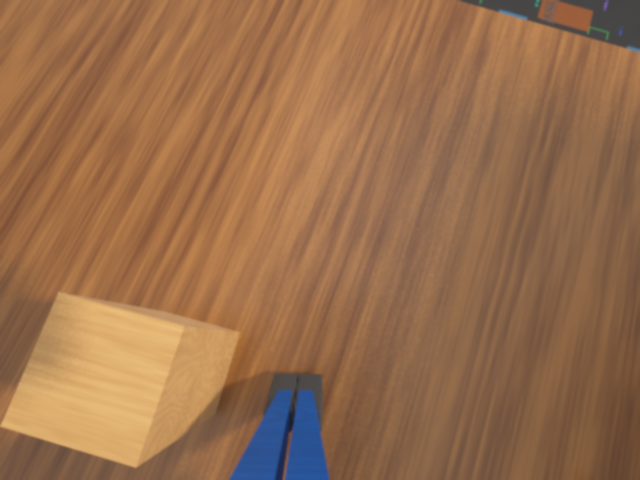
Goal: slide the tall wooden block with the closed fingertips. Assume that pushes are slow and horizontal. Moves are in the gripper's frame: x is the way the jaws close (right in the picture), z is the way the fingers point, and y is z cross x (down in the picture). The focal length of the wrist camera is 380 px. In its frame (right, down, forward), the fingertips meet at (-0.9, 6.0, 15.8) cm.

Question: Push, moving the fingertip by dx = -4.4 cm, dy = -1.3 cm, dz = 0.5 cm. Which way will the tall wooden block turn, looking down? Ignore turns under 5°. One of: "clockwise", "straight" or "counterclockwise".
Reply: counterclockwise

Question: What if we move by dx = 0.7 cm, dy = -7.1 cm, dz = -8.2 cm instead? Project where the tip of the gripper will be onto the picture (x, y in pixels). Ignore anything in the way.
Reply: (307, 227)

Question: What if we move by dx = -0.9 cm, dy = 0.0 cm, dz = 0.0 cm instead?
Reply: (275, 381)
